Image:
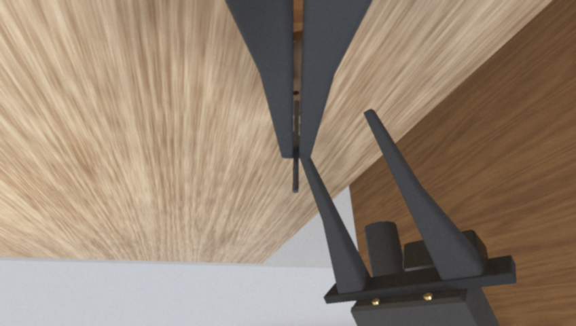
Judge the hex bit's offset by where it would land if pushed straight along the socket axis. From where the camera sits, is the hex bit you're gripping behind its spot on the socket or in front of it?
In front

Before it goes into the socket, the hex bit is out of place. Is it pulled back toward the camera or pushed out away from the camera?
Pulled back

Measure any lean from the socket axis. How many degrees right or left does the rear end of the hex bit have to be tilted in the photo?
3.2° right.

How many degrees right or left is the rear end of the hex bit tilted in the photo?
3.2° left.

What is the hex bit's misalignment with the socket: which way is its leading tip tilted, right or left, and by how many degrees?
Right, 3.2 degrees
